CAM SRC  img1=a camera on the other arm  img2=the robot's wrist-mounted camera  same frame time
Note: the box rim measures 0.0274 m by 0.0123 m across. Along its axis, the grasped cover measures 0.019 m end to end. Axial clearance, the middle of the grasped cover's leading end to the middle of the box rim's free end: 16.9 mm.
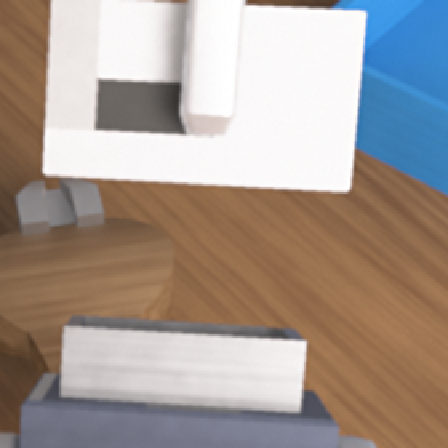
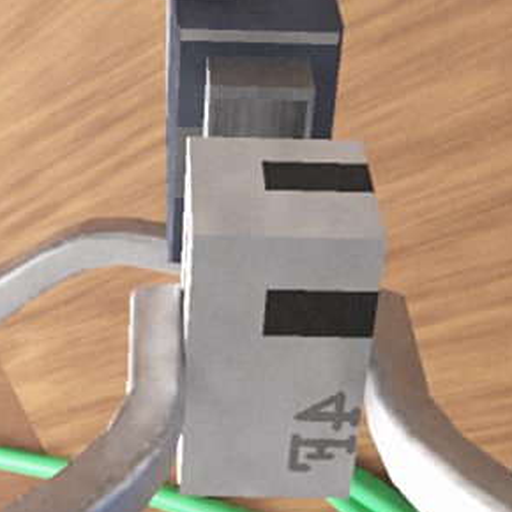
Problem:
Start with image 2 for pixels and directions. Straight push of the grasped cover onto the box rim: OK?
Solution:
Yes. It's lined up and straight, so slide it straight on.
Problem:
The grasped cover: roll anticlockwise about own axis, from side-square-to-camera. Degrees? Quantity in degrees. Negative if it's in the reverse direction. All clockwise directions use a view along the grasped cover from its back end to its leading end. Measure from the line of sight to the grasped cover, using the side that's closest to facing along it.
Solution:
-9
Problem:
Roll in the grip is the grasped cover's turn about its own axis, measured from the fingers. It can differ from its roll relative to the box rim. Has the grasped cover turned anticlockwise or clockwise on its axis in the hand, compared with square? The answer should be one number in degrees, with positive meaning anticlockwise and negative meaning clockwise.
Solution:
0
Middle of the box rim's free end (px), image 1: (183, 327)
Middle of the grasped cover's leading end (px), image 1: (193, 183)
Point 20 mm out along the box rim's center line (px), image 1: (195, 156)
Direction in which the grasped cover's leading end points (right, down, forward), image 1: [-0.05, 0.98, 0.17]
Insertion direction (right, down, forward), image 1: [-0.05, 0.98, 0.17]
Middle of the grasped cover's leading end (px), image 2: (263, 267)
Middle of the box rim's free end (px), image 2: (254, 187)
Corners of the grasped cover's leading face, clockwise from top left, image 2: (188, 134), (361, 139), (330, 384), (177, 380)
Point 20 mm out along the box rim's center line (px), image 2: (265, 283)
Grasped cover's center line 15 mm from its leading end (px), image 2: (273, 352)
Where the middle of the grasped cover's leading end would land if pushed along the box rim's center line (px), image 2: (254, 187)
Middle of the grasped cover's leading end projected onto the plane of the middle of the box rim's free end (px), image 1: (183, 327)
